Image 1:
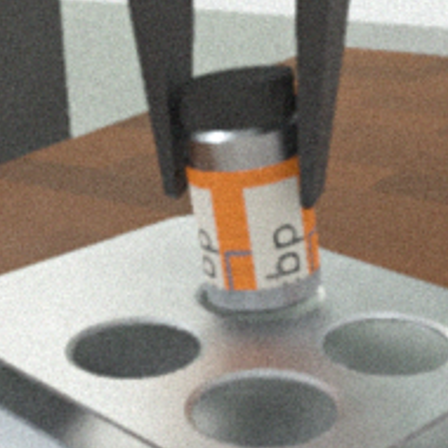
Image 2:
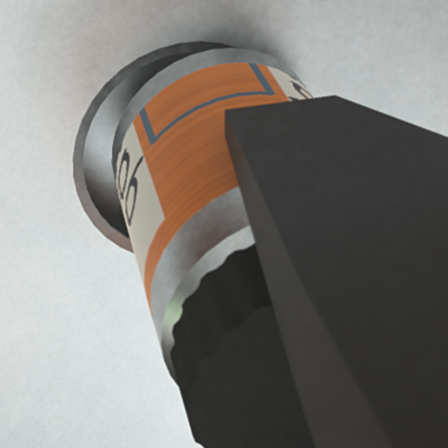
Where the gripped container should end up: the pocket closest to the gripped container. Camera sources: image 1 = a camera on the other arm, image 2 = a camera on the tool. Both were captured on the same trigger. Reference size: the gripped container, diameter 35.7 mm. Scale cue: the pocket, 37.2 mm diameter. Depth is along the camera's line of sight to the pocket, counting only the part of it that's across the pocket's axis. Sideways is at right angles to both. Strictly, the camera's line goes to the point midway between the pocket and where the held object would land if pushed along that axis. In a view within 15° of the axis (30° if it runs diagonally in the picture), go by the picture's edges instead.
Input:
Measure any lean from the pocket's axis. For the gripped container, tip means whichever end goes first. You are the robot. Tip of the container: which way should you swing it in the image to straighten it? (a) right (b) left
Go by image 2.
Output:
b
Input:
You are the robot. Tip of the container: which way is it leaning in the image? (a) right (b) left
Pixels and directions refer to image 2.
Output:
a
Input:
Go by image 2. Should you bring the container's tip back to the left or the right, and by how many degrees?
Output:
The left, 4°
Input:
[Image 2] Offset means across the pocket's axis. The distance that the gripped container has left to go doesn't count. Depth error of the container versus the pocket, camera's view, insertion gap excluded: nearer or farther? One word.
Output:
nearer
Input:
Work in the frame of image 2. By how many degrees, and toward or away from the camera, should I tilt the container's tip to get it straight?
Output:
7 degrees, away from the camera.
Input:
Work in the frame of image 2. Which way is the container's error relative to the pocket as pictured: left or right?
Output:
Right
